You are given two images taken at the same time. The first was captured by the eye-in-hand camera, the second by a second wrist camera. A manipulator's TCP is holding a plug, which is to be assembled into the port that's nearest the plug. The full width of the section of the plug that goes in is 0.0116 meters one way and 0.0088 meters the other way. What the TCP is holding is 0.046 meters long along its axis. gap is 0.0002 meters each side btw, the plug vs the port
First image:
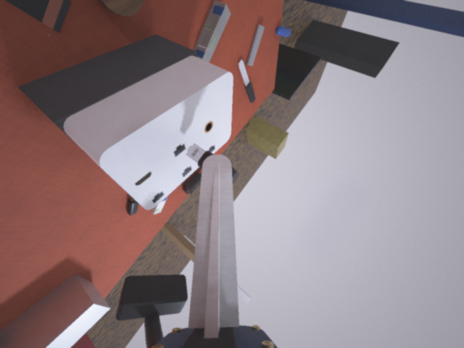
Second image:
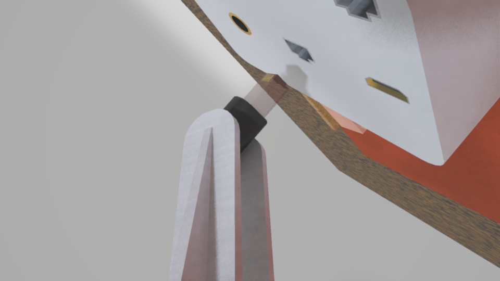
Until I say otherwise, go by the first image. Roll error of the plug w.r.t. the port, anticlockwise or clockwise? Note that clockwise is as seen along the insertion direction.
Anticlockwise

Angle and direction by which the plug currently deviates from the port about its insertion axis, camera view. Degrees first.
26° counterclockwise

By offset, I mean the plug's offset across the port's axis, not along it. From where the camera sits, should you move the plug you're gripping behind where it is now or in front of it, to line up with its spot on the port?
Behind

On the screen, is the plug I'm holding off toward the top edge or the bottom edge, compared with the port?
top

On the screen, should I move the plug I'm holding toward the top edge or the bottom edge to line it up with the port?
bottom

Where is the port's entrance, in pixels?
(179, 150)

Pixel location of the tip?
(191, 149)

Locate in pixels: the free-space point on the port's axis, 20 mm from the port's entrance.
(195, 161)

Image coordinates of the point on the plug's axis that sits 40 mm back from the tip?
(228, 175)

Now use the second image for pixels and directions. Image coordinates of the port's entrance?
(299, 50)

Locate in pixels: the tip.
(277, 79)

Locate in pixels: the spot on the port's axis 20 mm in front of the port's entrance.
(262, 91)

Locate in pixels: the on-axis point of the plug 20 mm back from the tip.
(242, 118)

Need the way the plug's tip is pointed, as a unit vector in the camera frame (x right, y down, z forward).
[0.66, -0.75, 0.05]

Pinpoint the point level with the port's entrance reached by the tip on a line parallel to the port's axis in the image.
(297, 56)

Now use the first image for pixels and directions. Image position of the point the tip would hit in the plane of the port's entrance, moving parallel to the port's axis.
(182, 143)

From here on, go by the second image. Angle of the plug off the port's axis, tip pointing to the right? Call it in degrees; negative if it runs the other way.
0
